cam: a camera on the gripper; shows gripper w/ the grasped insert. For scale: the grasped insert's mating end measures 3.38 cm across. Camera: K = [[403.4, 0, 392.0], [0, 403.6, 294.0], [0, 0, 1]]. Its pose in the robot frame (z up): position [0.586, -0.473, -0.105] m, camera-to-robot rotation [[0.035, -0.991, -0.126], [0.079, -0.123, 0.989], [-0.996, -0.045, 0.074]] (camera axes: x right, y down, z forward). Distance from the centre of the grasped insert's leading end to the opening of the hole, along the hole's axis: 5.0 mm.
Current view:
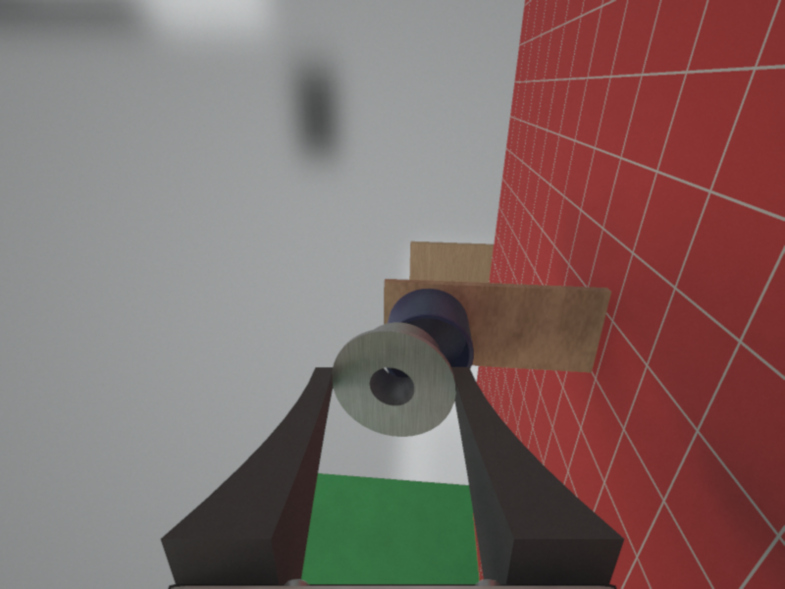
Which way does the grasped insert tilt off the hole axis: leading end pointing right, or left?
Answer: right
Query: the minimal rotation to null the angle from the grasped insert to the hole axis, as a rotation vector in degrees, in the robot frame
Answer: [6, -2, 0]
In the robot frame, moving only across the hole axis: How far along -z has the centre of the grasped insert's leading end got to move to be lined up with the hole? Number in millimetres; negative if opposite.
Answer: 11
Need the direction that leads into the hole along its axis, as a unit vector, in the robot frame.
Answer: [0.28, 0.96, 0.00]
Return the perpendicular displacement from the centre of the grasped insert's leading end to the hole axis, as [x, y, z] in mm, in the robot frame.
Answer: [-0.2, 0.1, -10.8]
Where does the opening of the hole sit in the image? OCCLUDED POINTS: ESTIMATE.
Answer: (427, 355)
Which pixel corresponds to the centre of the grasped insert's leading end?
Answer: (400, 360)
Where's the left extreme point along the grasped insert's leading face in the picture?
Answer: (360, 354)
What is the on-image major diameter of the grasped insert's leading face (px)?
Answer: 84 px
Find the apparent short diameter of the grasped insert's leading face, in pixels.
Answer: 70 px
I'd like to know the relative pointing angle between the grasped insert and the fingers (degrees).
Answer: 11.1 degrees
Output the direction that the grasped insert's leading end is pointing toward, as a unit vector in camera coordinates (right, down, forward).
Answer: [0.19, -0.39, 0.90]
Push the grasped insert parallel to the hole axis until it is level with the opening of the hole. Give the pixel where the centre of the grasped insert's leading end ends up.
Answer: (401, 353)
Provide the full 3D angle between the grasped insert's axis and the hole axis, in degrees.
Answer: 6.2 degrees
